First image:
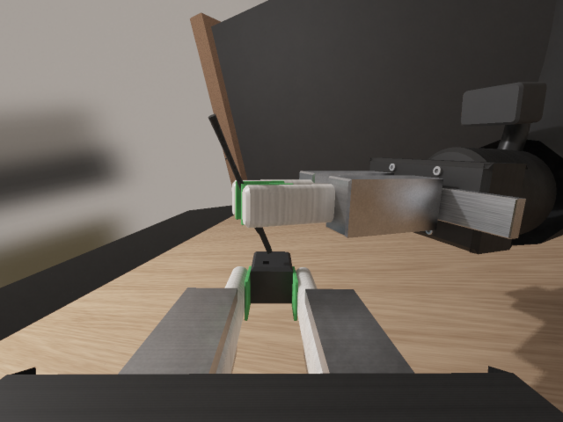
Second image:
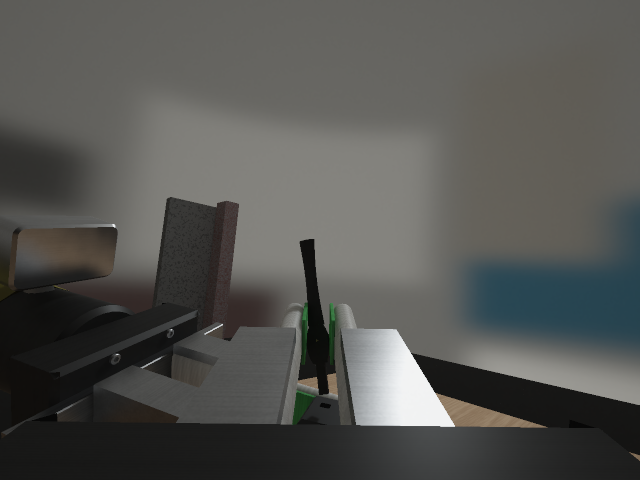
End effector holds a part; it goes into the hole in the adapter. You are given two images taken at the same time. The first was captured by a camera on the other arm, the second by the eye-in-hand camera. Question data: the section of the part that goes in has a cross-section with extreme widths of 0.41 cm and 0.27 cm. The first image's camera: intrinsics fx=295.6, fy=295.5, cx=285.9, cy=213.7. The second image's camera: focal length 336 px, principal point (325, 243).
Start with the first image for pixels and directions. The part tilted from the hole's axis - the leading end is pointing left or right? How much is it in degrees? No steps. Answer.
Right, 20 degrees
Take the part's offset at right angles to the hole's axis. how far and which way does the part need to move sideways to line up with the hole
2 mm left
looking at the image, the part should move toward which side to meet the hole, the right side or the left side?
the left side
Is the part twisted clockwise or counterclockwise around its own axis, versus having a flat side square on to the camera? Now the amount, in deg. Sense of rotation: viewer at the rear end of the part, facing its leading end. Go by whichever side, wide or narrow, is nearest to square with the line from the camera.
Can't tell exactly from this view: somewhere between 13 degrees clockwise and 46 degrees counterclockwise. A closer look or another angle would help.
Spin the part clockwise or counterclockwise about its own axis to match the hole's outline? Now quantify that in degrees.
Unclear from this view: somewhere between 11 degrees clockwise and 20 degrees counterclockwise. A closer look or another angle would help.
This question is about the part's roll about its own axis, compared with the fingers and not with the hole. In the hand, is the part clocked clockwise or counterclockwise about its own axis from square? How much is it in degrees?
Unclear from this view: probably between 24 degrees clockwise and 6 degrees counterclockwise. A closer look or another angle would help.
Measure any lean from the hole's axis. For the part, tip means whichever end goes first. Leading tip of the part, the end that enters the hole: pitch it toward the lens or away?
Toward the lens
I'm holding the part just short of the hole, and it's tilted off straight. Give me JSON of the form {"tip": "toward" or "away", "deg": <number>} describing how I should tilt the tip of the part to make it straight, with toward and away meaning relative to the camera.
{"tip": "toward", "deg": 16}
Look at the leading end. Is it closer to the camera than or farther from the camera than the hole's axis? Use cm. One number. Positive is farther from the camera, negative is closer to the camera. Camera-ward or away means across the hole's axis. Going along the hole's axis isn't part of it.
0.0
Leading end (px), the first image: (269, 251)
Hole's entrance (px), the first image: (266, 262)
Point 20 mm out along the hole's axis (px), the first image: (266, 225)
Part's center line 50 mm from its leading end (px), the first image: (231, 161)
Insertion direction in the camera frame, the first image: [-0.03, 0.98, 0.21]
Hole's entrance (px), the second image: (325, 405)
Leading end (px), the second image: (324, 394)
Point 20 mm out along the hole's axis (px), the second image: (326, 362)
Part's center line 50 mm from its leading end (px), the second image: (311, 280)
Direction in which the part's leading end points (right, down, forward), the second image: [0.12, 0.94, -0.31]
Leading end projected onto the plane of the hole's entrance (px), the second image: (323, 407)
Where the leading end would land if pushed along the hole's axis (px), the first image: (269, 262)
